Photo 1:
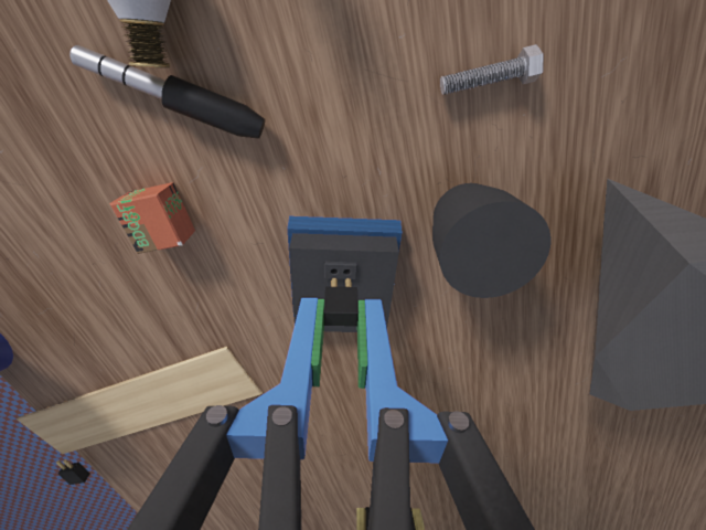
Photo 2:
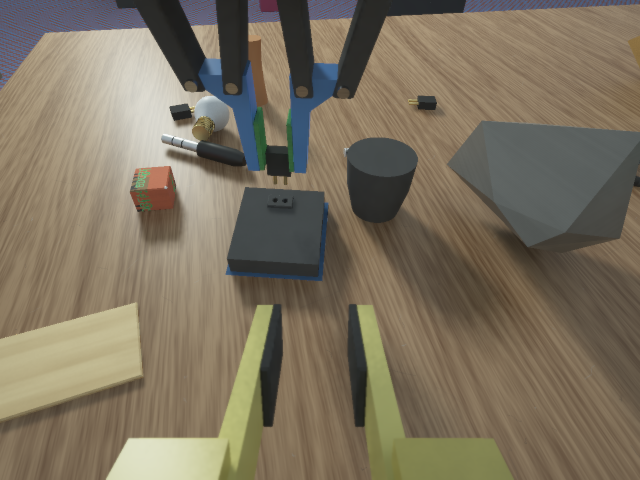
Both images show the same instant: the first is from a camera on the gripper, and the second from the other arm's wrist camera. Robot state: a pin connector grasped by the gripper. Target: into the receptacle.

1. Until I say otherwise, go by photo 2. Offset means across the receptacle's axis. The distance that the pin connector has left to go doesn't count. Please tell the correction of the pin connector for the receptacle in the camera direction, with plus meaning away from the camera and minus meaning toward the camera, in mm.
-3.0 mm

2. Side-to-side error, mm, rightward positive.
1.0 mm

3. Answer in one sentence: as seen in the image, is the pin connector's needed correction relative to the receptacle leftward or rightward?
Its needed correction is leftward.

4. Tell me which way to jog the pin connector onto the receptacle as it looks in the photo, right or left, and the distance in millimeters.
Left, 1.0 millimeters
